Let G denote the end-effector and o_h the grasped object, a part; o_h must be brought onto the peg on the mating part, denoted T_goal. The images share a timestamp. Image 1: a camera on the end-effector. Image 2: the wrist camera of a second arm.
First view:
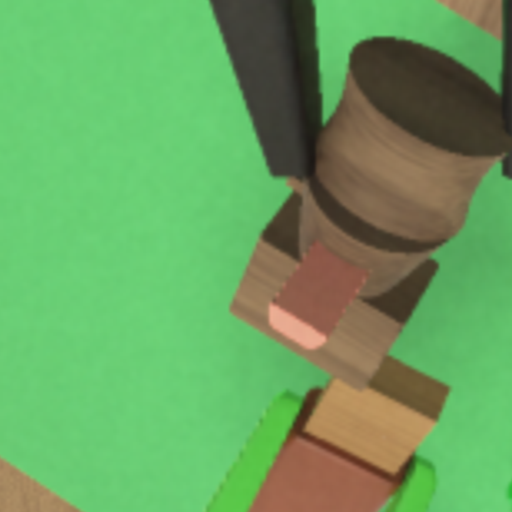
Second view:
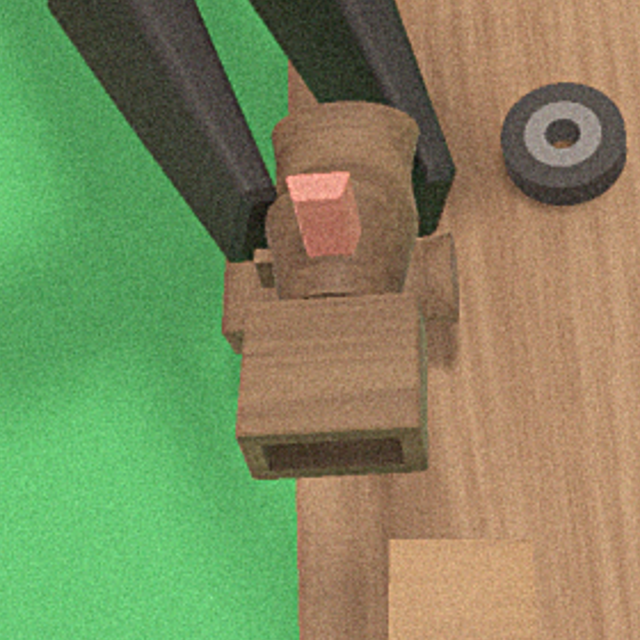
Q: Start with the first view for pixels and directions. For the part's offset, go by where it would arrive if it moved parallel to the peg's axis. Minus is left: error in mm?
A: -15 mm

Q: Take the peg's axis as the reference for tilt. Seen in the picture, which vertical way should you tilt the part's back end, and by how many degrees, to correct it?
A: Down, 4°

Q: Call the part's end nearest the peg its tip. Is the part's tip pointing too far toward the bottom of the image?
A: Yes

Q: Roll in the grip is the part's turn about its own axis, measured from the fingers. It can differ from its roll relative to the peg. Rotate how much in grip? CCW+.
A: +23°

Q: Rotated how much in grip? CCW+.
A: -23°

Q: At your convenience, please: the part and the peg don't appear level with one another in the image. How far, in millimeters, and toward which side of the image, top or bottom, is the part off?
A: Toward the top, 2 mm

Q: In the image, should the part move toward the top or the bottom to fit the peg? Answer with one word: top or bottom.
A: bottom

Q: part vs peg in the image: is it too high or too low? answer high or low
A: high

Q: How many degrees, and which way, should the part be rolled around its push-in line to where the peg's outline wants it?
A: 6° counterclockwise.
